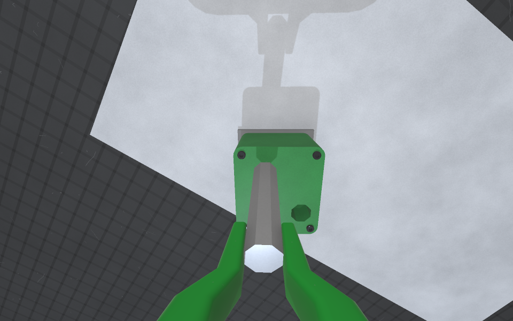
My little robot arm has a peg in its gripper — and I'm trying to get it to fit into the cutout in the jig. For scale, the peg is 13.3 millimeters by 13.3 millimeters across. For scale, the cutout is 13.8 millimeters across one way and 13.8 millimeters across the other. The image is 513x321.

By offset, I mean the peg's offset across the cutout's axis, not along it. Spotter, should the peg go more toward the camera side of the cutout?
No

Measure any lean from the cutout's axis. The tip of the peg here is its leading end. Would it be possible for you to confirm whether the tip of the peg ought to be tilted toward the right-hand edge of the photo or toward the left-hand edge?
It ought to be tilted toward the left-hand edge.

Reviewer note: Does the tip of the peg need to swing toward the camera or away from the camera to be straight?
The tip needs to swing 6.4° away from the camera.

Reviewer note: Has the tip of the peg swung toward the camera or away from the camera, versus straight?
The tip has swung 6.4° toward the camera.

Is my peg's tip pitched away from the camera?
No.

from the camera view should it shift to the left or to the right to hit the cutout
to the right

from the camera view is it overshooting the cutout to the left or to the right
to the left

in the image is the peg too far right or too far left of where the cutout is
too far left
